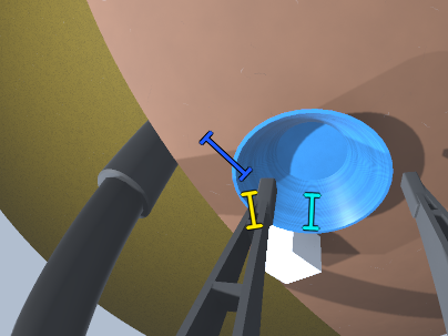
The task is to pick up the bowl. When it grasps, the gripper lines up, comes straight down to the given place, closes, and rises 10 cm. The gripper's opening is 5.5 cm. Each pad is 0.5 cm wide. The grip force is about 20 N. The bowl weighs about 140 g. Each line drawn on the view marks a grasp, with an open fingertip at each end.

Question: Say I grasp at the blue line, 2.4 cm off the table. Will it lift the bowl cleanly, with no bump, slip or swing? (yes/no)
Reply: no
